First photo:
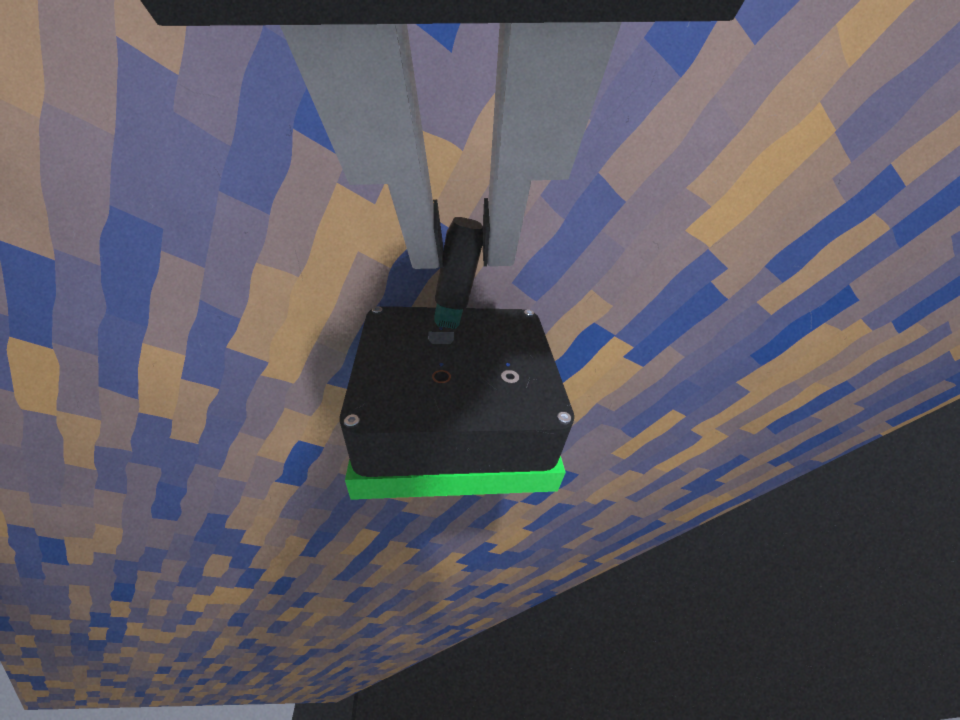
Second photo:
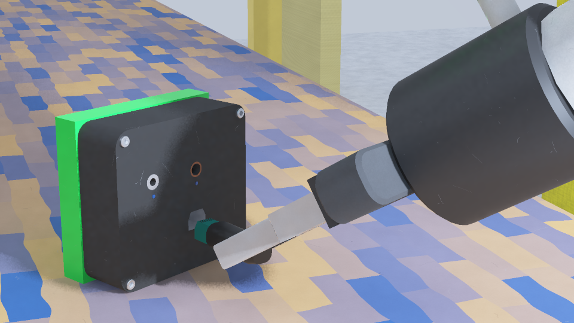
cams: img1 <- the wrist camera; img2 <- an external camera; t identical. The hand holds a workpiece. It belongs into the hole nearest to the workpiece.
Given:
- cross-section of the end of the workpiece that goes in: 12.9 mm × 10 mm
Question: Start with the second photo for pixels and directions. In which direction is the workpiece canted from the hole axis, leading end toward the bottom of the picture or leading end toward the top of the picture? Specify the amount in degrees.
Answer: up, 4°
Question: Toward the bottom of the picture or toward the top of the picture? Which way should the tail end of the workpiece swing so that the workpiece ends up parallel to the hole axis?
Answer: up
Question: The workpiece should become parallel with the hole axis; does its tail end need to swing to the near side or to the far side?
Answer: far side
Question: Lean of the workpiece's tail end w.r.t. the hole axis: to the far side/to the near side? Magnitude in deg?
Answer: near side, 8°
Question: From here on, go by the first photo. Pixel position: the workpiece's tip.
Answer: (446, 322)
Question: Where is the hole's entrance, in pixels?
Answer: (441, 337)
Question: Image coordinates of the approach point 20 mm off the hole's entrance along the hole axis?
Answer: (441, 305)
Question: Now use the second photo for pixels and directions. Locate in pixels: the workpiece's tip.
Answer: (203, 227)
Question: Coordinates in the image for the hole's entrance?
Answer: (196, 219)
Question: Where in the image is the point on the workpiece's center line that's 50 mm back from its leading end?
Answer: (259, 252)
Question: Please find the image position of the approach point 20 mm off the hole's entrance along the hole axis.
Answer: (222, 226)
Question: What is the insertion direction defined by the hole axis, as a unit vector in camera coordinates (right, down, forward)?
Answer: [-0.76, -0.18, 0.62]
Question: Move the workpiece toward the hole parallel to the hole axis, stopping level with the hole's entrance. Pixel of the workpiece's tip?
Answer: (193, 224)
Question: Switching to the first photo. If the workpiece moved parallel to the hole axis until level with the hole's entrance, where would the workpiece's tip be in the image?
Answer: (446, 334)
